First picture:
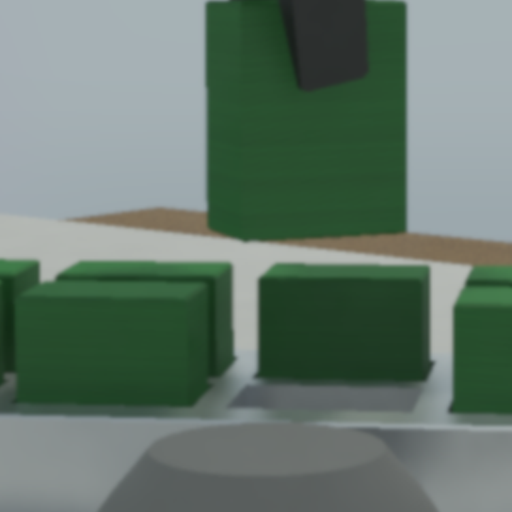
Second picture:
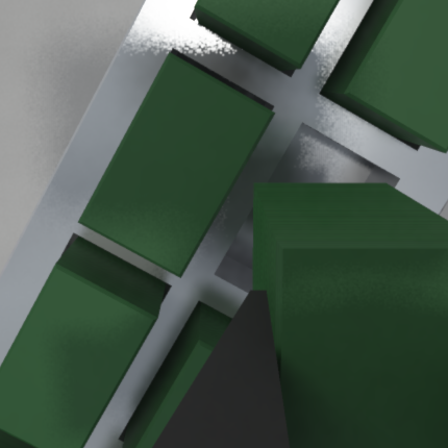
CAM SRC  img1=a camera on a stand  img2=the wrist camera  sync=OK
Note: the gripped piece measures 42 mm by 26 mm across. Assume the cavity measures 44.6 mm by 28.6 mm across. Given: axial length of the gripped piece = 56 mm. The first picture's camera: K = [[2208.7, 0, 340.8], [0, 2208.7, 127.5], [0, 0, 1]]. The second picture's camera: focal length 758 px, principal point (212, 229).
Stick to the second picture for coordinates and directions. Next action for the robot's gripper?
Roll the gripped piece 29 degrees clockwise, as seen from its rear end. Shift the gripped piece 3 mm to the right and 4 mm toward the top of the picture. Then slide it straight in.
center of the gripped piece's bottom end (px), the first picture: (306, 232)
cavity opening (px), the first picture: (326, 398)
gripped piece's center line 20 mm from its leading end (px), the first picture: (306, 149)
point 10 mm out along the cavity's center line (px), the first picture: (326, 357)
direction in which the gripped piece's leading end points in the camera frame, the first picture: [0.00, 1.00, 0.08]
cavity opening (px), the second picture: (305, 227)
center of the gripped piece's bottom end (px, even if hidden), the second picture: (316, 284)
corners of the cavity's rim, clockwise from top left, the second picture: (302, 122), (400, 178), (309, 326), (213, 274)
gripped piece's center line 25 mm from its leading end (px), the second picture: (335, 323)
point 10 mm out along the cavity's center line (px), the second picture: (310, 235)
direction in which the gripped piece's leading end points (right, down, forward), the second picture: [0.00, -0.20, 0.98]
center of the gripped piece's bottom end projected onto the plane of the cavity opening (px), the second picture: (295, 242)
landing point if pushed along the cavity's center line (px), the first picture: (307, 397)
